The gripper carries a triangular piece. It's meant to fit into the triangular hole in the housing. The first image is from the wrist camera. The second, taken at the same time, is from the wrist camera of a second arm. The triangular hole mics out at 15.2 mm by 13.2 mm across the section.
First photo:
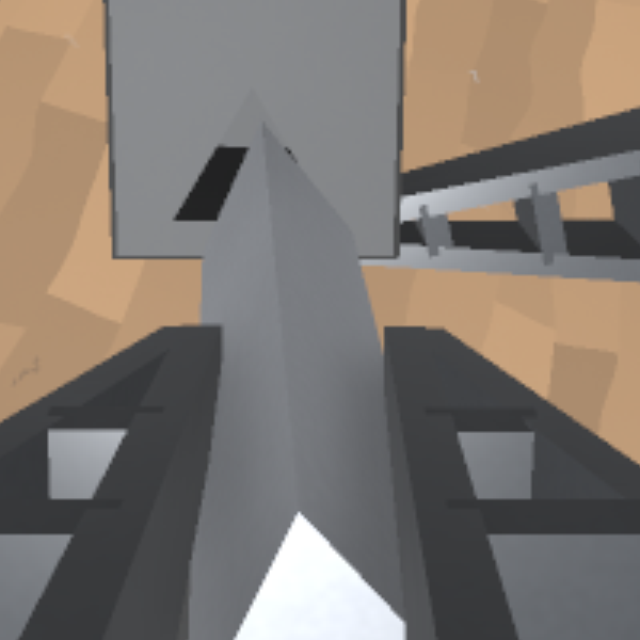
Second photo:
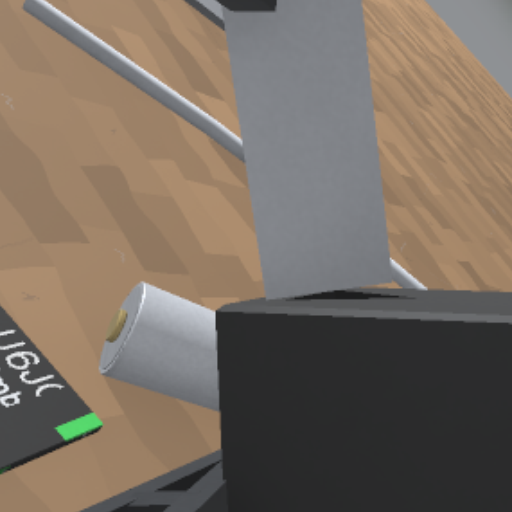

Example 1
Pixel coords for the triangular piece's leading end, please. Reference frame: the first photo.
(272, 202)
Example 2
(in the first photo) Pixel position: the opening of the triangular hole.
(252, 176)
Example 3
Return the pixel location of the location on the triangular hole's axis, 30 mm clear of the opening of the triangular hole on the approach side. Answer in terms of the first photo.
(234, 298)
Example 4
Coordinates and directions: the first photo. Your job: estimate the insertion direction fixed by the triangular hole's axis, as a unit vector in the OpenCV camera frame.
[-0.07, -0.24, 0.97]
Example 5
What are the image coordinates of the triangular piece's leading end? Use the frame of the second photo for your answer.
(322, 288)
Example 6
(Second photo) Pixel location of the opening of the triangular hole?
(346, 295)
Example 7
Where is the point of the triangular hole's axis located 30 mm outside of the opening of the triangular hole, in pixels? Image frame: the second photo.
(343, 28)
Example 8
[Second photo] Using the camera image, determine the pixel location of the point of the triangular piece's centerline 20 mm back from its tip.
(298, 109)
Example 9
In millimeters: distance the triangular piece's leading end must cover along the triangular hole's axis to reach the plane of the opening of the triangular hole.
1.0 mm
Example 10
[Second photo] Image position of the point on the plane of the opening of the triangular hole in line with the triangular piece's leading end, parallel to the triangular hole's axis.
(322, 296)
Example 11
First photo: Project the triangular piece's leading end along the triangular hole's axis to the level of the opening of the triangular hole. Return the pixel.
(272, 199)
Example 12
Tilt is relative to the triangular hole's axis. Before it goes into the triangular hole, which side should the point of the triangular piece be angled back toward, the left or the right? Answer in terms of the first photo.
It should be angled back toward the right.
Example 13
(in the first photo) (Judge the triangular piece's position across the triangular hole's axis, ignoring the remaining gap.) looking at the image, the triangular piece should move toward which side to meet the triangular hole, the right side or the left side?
the left side
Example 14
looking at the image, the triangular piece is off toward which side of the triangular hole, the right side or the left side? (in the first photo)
the right side
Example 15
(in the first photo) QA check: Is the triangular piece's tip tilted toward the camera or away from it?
The tip is tilted 5° toward the camera.
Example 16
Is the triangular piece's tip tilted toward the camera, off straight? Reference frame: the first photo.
Yes.
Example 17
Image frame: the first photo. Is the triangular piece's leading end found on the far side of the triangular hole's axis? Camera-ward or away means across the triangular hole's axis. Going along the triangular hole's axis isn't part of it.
yes
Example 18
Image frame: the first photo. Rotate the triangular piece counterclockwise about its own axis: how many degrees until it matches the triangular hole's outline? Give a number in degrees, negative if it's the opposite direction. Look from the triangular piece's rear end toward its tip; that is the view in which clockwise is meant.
-7
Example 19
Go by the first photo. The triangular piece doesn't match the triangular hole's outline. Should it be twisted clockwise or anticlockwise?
clockwise
